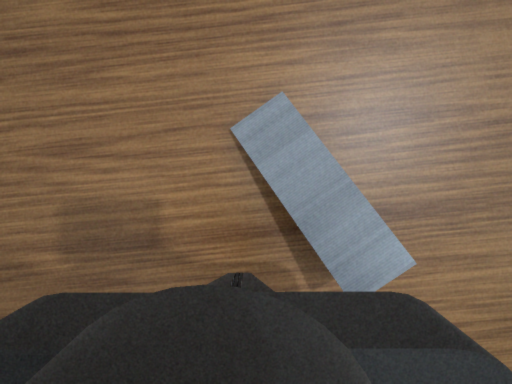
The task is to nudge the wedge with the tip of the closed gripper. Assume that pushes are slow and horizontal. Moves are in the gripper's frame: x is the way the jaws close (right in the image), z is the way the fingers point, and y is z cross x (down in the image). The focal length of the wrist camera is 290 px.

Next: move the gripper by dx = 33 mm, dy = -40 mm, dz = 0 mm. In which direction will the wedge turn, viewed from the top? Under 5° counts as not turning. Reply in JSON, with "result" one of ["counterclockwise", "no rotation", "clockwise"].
{"result": "clockwise"}
